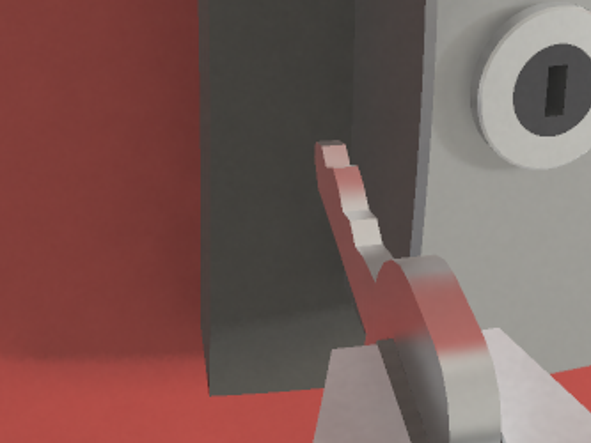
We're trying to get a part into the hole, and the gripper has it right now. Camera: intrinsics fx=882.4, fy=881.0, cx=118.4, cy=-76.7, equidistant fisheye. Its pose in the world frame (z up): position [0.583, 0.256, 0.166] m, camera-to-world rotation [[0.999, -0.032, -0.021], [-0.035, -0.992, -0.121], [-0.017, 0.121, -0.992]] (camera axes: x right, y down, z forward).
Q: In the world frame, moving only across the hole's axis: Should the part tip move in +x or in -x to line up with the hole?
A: +x
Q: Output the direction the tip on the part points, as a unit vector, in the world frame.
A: [-0.01, 0.19, -0.98]
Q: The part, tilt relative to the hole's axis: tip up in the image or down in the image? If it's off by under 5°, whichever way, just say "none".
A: up
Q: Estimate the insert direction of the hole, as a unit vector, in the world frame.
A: [0.00, 0.00, -1.00]
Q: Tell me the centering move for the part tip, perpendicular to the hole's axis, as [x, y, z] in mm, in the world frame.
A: [33.0, 1.3, 0.0]
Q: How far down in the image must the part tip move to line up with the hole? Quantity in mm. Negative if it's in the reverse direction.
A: -2
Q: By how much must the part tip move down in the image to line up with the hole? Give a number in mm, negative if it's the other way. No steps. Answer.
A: -2
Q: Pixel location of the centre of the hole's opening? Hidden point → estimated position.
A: [556, 90]
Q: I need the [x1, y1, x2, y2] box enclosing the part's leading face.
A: [314, 140, 338, 156]
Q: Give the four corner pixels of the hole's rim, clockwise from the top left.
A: [548, 66], [567, 64], [563, 114], [544, 116]
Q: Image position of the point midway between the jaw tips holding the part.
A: [404, 379]
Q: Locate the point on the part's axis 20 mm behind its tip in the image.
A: [368, 261]
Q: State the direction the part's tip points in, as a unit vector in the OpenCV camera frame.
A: [0.00, -0.30, 0.95]
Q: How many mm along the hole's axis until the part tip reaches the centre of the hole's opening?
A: 9 mm
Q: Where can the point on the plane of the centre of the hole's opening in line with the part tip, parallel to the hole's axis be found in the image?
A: [310, 120]
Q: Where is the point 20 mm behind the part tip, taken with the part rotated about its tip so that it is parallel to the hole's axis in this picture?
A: [371, 227]
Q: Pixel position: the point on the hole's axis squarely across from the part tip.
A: [589, 113]
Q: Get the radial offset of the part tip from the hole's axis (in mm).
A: 33
